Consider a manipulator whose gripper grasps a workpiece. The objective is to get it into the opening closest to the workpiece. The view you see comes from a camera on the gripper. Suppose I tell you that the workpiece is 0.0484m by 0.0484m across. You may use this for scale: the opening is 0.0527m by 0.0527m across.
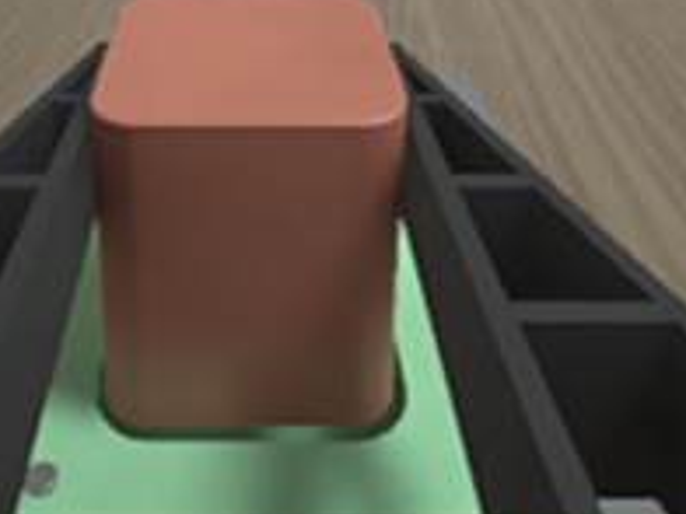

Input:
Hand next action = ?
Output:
It's lined up and straight, so guide it straight in.
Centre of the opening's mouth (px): (251, 316)
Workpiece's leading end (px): (248, 315)
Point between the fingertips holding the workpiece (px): (248, 79)
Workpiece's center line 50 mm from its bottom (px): (248, 74)
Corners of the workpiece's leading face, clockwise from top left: (136, 230), (361, 230), (399, 429), (98, 429)
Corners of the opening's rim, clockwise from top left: (129, 224), (372, 224), (418, 442), (85, 442)
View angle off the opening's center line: 48°
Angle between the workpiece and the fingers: 87°
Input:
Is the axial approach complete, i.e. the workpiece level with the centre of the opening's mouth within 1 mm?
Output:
Yes
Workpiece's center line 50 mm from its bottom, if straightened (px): (248, 74)
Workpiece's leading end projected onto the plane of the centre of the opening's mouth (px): (248, 316)
